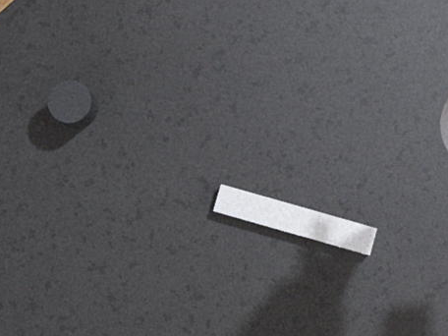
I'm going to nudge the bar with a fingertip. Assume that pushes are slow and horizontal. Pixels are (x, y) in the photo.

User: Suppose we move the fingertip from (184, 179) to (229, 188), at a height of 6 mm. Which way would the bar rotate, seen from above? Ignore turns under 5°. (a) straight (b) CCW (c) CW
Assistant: a
